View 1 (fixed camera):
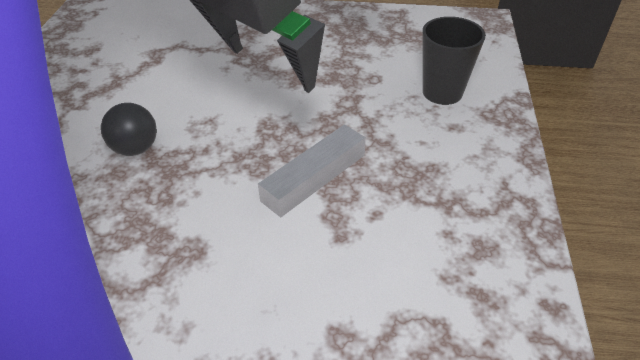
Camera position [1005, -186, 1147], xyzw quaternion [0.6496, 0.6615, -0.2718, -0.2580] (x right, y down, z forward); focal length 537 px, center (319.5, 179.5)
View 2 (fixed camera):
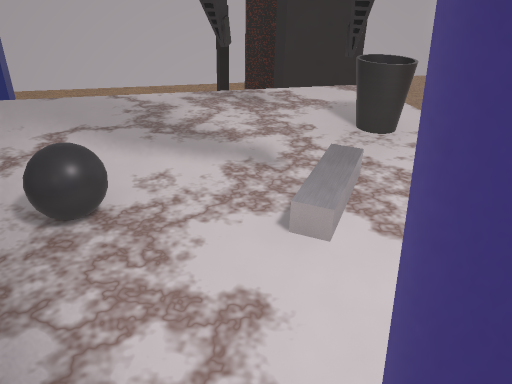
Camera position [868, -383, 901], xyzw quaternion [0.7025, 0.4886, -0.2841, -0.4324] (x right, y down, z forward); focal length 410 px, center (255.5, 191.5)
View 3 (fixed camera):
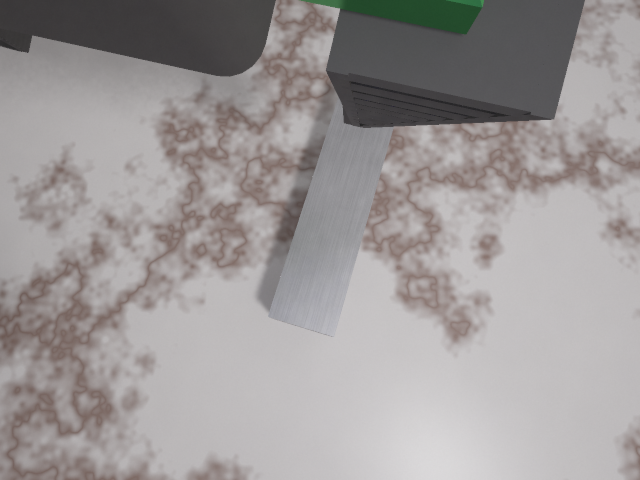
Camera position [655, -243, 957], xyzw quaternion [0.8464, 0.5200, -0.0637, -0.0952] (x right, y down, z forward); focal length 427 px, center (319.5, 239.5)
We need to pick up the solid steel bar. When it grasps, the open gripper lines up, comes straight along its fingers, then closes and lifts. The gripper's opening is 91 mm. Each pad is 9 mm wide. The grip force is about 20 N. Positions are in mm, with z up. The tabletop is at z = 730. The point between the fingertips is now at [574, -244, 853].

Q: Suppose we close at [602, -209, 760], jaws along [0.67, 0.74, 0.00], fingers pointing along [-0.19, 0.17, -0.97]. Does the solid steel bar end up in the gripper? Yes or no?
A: No
